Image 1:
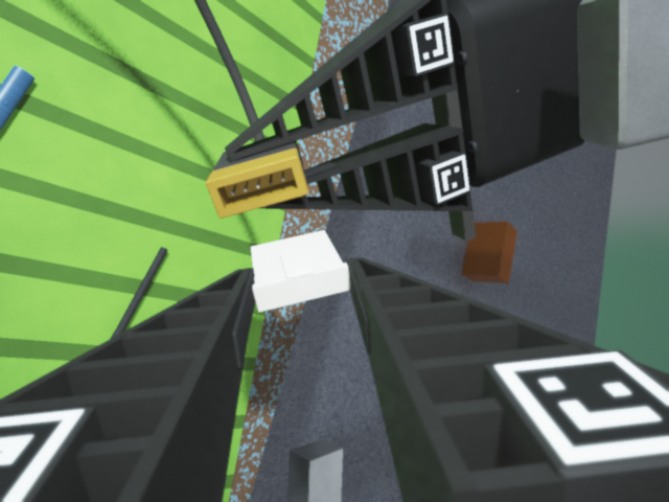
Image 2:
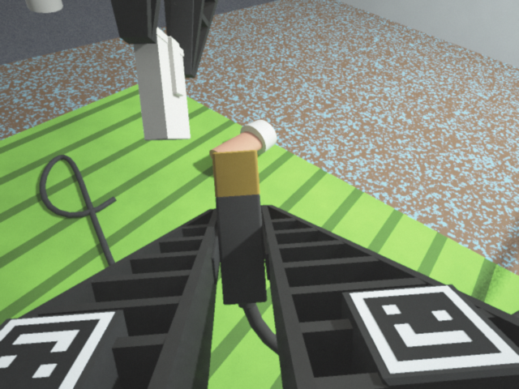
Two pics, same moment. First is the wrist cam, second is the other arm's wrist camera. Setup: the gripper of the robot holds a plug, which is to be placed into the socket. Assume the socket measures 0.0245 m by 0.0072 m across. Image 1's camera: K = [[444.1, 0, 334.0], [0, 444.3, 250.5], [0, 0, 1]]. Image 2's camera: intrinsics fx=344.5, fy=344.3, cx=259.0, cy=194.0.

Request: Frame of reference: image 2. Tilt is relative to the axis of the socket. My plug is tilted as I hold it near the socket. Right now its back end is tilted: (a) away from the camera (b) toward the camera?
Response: b
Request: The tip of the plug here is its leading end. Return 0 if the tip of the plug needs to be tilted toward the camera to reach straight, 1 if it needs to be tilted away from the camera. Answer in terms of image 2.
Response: 0
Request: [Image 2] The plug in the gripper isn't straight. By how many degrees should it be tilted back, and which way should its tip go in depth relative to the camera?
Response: 6°, tip toward the camera
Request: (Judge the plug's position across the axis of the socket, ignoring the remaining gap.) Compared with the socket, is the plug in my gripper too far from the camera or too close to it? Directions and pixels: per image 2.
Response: It's too close to the camera.
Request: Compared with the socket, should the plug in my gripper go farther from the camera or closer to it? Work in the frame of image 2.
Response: It should go farther from the camera.
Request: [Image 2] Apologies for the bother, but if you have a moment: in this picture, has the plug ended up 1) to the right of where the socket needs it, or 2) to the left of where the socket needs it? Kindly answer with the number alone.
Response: 2
